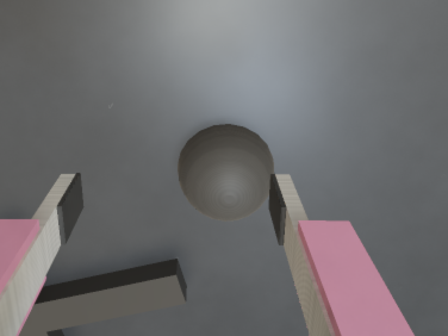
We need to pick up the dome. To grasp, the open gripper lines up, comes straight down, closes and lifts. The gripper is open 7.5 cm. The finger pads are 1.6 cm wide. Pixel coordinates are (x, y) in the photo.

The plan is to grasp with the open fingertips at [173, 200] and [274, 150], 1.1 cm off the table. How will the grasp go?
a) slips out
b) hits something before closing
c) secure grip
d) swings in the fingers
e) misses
c
